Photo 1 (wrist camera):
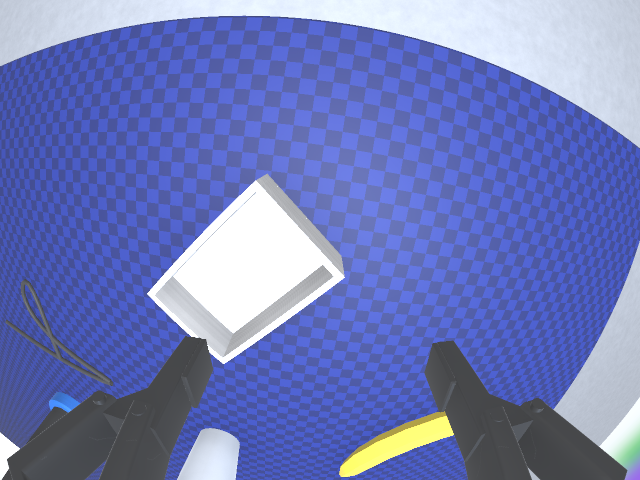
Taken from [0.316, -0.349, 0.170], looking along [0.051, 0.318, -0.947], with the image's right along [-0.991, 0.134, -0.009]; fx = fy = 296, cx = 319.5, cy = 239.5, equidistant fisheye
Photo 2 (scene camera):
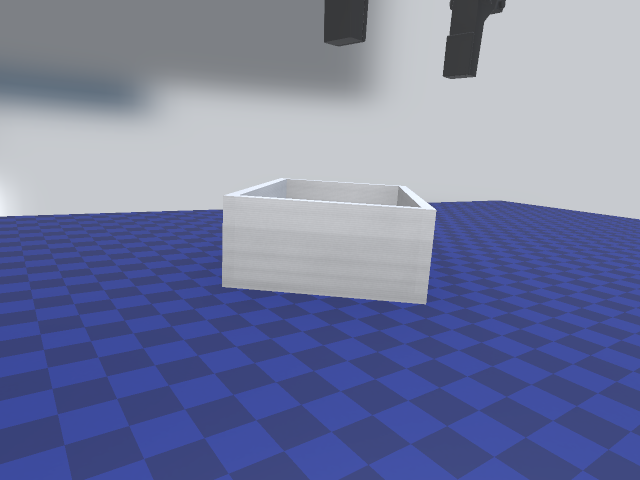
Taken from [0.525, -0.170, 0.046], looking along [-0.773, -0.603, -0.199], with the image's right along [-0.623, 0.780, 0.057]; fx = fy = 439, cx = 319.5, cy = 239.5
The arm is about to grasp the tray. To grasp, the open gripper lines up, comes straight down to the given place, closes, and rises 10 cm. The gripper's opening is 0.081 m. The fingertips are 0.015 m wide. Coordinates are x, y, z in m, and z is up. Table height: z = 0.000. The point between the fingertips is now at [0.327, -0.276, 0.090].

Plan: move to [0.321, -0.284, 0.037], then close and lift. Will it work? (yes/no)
no

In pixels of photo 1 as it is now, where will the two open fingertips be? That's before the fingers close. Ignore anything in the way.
[249, 274] and [408, 277]

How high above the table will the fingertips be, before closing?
0.037 m
